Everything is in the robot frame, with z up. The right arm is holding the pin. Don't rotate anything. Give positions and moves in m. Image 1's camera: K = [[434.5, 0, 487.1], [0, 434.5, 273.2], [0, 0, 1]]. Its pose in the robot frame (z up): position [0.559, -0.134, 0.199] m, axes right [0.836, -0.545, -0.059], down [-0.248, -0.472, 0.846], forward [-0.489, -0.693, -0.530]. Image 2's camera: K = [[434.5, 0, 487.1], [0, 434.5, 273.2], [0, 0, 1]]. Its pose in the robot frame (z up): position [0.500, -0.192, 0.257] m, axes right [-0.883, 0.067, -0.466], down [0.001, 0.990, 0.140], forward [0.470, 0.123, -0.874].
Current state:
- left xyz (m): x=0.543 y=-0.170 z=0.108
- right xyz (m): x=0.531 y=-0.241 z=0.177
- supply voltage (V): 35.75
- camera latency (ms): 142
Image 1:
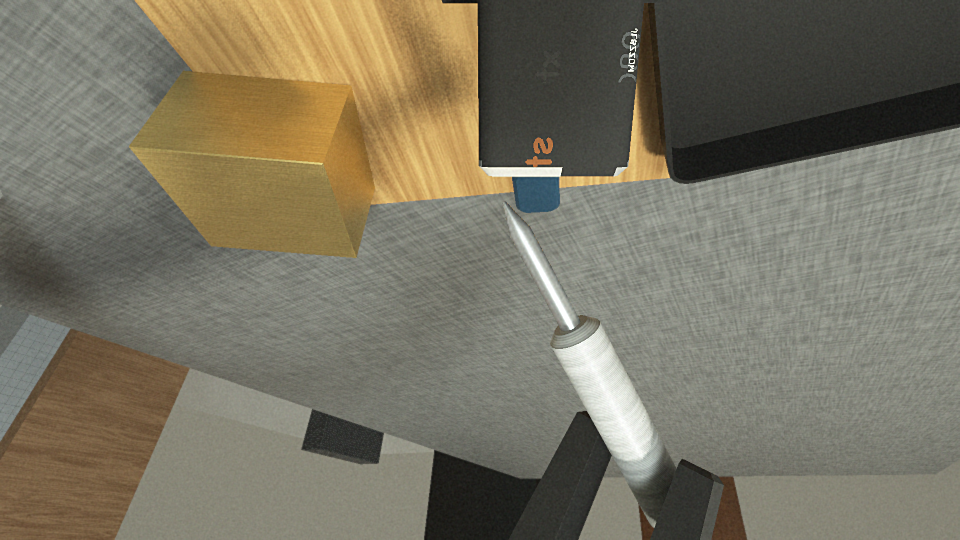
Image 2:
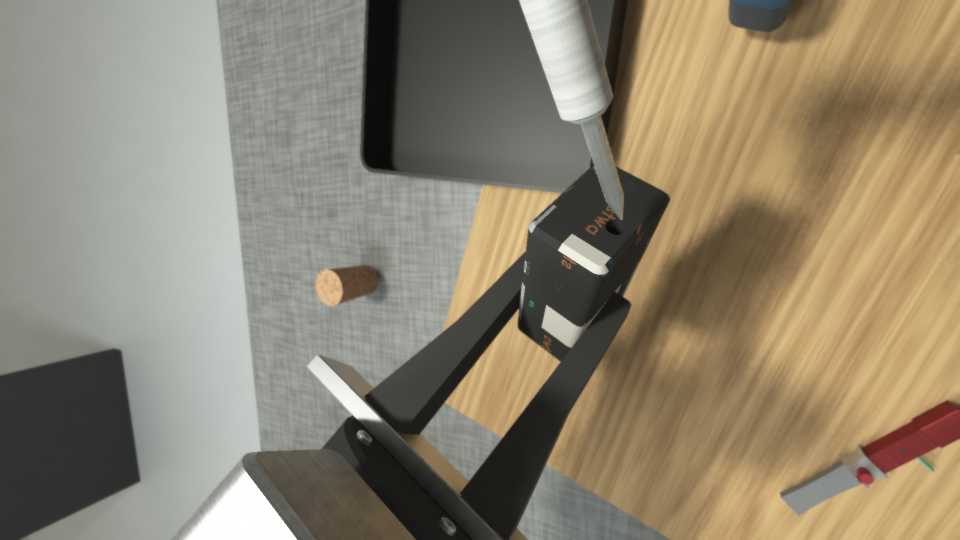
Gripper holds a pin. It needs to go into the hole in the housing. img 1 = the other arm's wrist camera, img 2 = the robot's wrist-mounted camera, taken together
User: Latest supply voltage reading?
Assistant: 35.75 V
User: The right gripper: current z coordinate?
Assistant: 0.177
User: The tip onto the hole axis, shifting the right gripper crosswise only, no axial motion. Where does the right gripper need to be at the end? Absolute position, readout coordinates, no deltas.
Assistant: x=0.531 y=-0.243 z=0.175
